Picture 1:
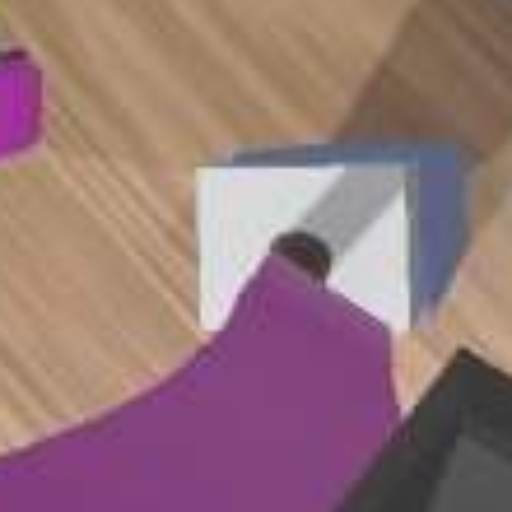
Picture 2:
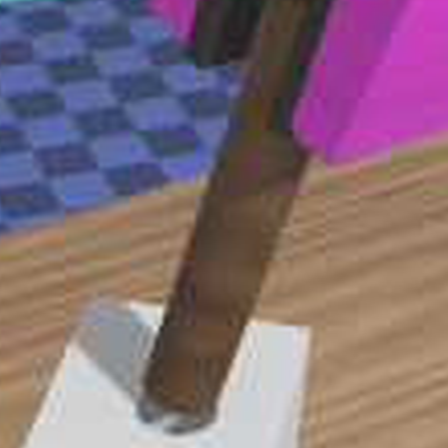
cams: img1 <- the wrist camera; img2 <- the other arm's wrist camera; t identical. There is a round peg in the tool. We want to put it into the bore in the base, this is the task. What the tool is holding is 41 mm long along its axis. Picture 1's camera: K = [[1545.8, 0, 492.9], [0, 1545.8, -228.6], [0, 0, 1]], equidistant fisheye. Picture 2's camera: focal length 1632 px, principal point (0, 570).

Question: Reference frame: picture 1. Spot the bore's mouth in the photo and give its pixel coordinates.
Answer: (295, 258)
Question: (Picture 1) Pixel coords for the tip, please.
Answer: (304, 258)
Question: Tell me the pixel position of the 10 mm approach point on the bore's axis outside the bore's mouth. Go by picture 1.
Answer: (283, 265)
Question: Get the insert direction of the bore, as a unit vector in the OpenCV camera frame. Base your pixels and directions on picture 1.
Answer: [0.03, 0.22, 0.97]
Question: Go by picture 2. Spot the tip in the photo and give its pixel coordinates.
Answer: (179, 392)
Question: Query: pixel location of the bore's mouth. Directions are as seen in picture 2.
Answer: (177, 407)
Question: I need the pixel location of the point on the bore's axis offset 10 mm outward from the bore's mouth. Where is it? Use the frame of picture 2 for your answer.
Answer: (181, 322)
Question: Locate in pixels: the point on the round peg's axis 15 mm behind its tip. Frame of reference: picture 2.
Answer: (223, 267)
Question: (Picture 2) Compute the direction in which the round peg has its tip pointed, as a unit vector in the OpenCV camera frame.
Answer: [-0.18, 0.65, 0.74]
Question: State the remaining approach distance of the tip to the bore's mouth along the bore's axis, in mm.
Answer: 0.8 mm
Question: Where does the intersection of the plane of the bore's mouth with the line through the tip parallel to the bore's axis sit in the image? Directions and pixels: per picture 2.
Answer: (178, 399)
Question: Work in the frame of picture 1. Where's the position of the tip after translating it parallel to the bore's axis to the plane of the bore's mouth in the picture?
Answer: (305, 257)
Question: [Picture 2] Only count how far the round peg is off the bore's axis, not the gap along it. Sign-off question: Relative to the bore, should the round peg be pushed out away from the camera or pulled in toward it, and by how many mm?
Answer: In toward the camera, 1.3 mm
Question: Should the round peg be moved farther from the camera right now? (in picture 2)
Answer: No
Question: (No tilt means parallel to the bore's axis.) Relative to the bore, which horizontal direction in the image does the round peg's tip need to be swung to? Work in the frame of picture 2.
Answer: Right
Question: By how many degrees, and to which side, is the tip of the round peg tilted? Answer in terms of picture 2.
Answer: 13° to the left
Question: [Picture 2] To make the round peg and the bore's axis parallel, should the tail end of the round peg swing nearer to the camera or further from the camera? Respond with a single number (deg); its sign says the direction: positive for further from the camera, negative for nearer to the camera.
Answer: 1
